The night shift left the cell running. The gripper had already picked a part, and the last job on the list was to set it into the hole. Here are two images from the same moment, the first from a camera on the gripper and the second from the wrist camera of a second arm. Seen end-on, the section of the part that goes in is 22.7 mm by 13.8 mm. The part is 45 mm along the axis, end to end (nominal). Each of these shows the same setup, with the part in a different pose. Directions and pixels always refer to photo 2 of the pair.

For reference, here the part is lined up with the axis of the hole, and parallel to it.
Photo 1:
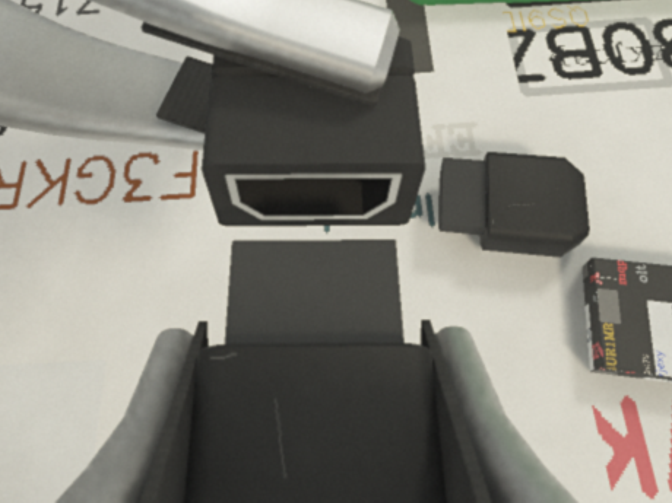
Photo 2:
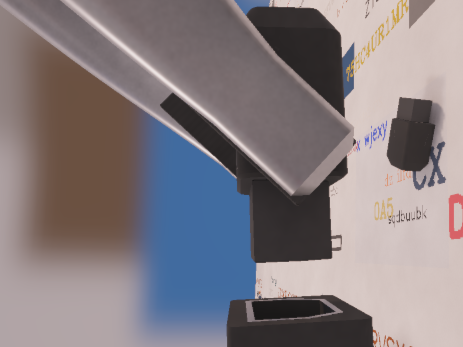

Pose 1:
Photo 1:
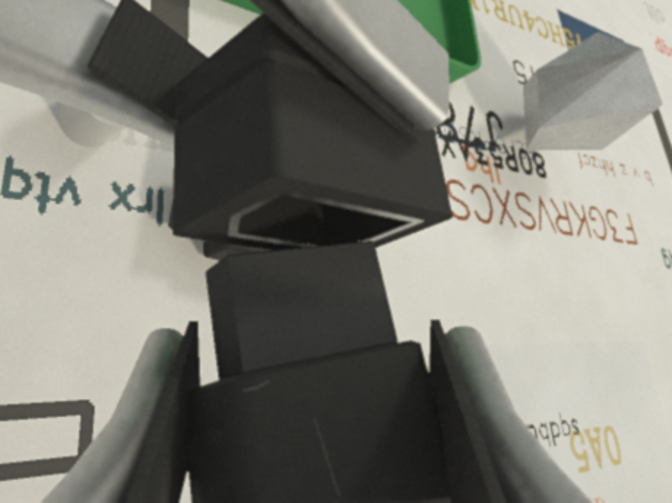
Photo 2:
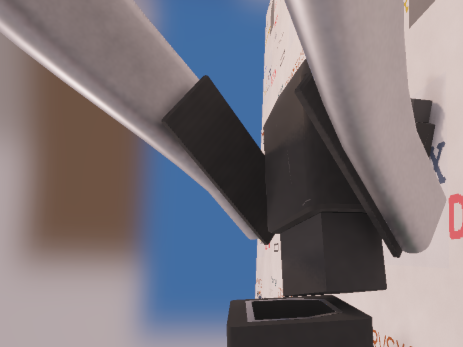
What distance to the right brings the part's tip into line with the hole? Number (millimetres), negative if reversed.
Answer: -8.7

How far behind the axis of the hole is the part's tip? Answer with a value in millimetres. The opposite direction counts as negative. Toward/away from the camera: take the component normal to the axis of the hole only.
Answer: 2.7

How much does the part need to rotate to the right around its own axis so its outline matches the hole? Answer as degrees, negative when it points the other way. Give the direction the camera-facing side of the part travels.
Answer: -13

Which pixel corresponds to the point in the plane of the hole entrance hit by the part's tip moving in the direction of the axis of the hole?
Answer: (335, 304)

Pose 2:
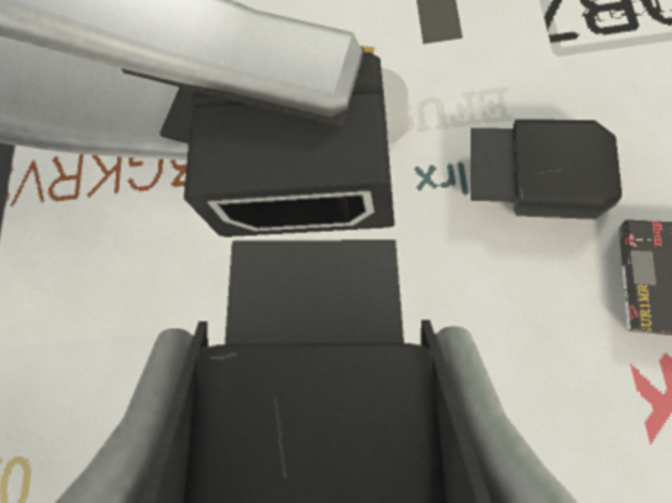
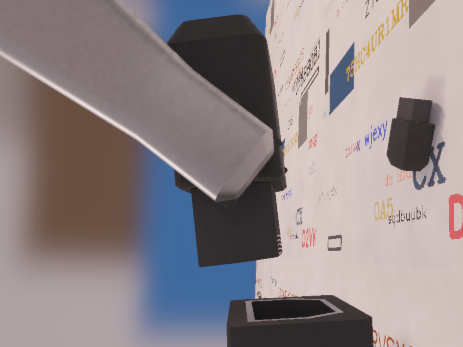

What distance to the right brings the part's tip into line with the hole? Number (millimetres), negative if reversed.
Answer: 8.2

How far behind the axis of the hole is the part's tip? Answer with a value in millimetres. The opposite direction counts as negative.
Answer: 3.5

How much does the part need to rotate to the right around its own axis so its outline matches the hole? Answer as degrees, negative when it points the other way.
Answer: 8

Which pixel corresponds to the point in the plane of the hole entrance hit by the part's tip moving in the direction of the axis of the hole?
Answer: (247, 306)

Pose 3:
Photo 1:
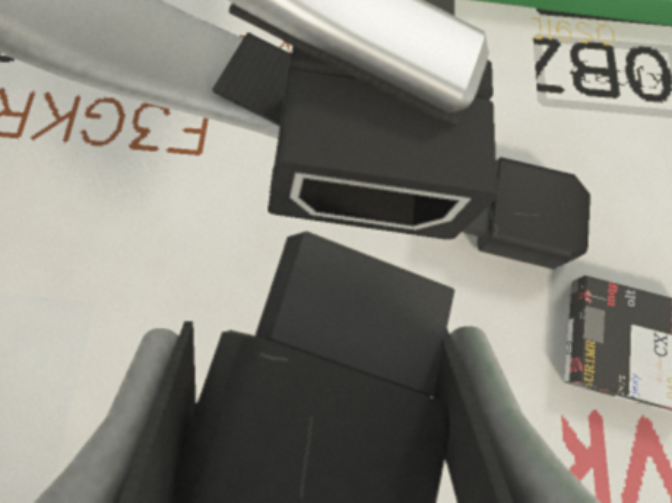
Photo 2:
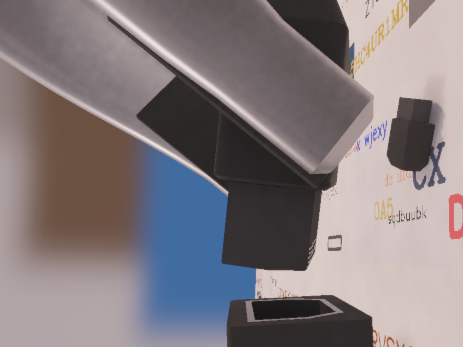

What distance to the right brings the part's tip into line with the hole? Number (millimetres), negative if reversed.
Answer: 2.6

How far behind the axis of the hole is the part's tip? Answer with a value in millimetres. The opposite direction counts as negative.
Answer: -1.7

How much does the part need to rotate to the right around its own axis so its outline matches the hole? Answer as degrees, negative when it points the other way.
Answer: 15

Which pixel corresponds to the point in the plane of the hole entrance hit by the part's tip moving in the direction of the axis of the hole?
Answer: (276, 309)

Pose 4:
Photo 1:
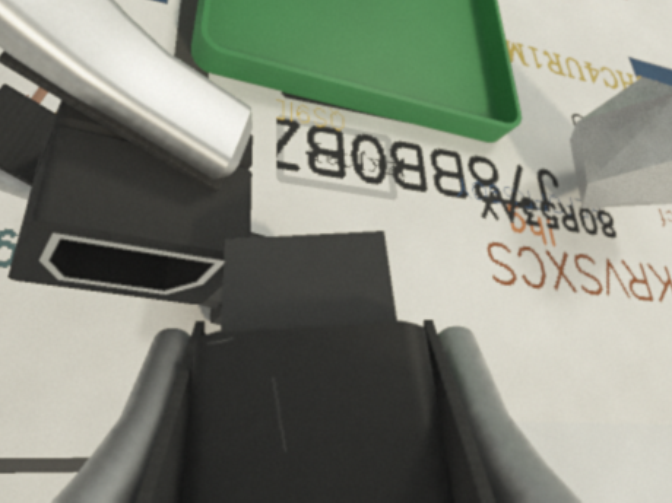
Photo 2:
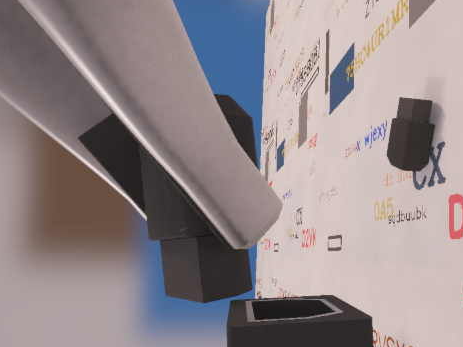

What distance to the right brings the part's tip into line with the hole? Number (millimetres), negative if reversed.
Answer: 16.6

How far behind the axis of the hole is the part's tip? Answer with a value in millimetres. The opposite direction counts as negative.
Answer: 22.2

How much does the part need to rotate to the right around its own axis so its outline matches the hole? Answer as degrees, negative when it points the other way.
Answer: -28

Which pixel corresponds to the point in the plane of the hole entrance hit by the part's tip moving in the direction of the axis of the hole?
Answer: (210, 297)
